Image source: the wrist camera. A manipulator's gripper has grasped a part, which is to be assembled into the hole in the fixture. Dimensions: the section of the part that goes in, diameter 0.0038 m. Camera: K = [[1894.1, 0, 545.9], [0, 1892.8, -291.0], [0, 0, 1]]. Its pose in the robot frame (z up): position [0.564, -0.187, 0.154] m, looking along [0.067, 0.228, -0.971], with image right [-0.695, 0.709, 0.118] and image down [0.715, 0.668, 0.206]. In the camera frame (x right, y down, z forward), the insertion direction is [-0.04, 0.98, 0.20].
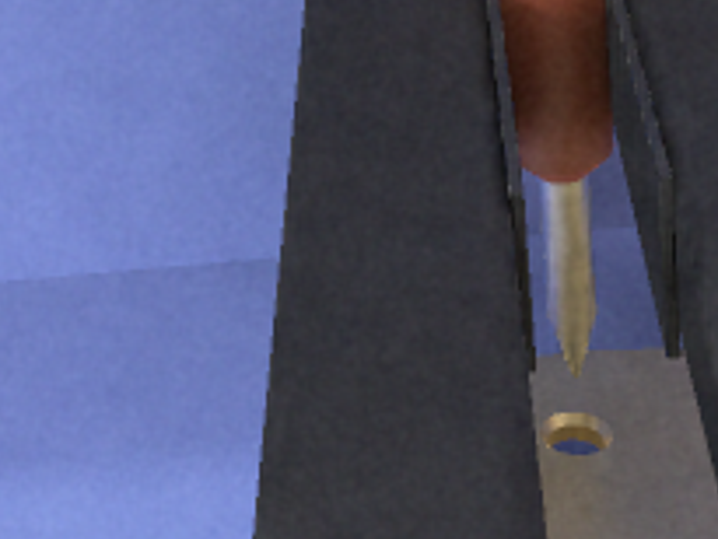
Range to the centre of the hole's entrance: 15.5 cm

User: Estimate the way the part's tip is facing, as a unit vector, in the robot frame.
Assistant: [0.66, 0.75, -0.08]

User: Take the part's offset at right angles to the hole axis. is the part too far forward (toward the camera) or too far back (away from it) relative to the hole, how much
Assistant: too far back, 5 mm

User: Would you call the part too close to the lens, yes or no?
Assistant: No

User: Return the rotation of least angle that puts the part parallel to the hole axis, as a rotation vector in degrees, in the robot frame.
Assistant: [3, -3, -7]
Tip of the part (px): (576, 375)
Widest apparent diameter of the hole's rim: 56 px
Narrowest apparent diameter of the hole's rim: 32 px
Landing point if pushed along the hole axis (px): (575, 397)

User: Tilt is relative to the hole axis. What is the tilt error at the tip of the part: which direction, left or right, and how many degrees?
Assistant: Right, 6°

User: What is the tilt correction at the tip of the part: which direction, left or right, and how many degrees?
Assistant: Left, 6°
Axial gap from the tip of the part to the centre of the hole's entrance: 2 mm
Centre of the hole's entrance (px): (576, 433)
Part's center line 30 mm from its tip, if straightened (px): (595, 14)

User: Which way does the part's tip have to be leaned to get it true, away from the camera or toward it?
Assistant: Toward
